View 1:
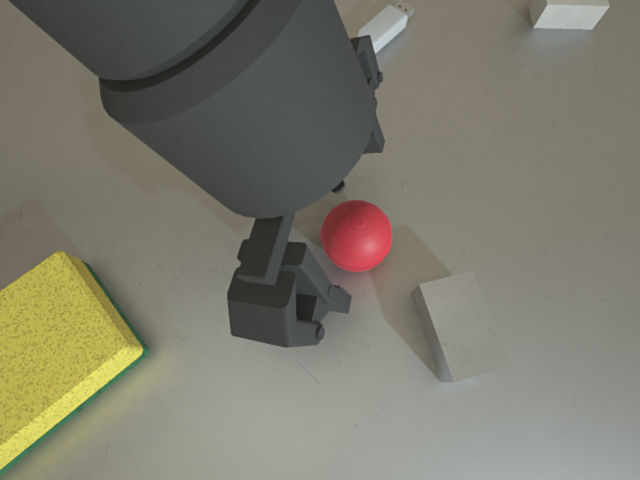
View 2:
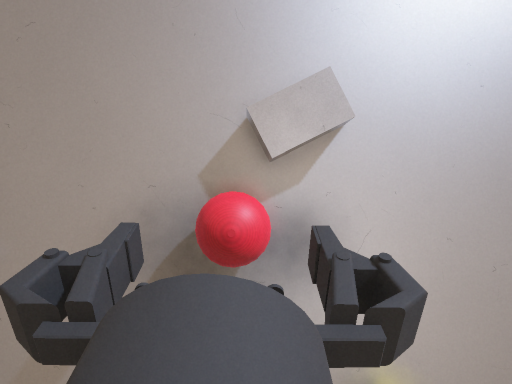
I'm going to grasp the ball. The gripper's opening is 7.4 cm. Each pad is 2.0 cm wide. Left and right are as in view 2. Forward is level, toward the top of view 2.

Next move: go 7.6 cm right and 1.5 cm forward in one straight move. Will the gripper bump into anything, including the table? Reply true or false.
true
